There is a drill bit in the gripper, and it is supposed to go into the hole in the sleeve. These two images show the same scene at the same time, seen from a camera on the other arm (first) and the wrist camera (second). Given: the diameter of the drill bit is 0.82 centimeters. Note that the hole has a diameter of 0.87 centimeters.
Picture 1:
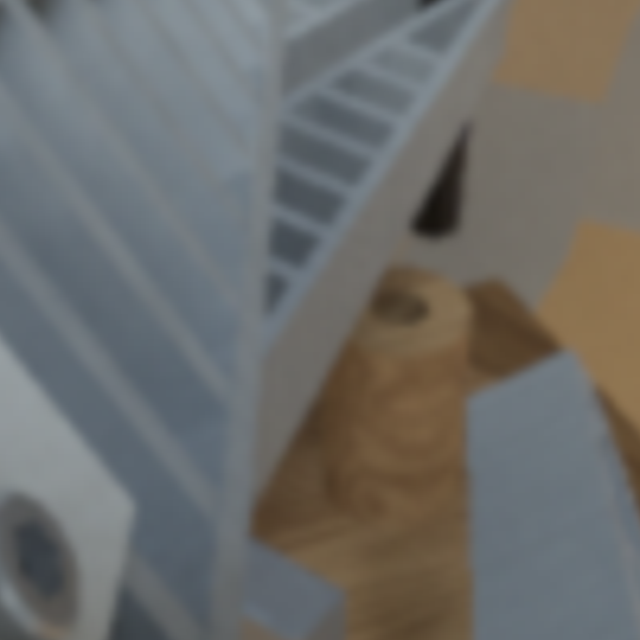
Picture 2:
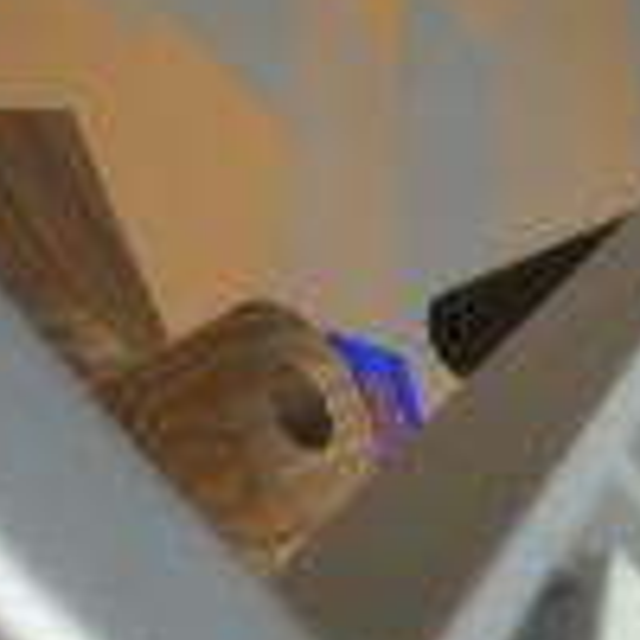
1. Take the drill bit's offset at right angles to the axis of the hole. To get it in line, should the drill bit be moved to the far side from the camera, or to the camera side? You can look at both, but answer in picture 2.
To the camera side, 4.3 mm.
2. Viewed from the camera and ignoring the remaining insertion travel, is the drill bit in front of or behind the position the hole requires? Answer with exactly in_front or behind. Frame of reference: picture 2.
behind
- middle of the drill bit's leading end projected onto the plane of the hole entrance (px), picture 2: (326, 404)
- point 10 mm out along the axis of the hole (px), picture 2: (385, 362)
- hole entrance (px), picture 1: (399, 308)
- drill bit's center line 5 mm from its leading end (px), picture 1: (434, 197)
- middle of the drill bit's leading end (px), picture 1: (432, 224)
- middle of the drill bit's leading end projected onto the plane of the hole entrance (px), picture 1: (427, 302)
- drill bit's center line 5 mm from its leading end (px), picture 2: (495, 320)
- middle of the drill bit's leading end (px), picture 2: (449, 339)
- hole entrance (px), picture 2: (300, 407)
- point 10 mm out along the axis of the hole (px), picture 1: (402, 253)
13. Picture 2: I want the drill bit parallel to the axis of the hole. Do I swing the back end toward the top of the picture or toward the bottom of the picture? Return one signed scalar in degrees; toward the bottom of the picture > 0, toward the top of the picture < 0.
-5
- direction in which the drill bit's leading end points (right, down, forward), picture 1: [-0.04, 0.80, 0.59]
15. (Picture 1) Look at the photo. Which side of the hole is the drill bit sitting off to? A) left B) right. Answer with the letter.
B
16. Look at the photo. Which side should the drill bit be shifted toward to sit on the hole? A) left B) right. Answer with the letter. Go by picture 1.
A
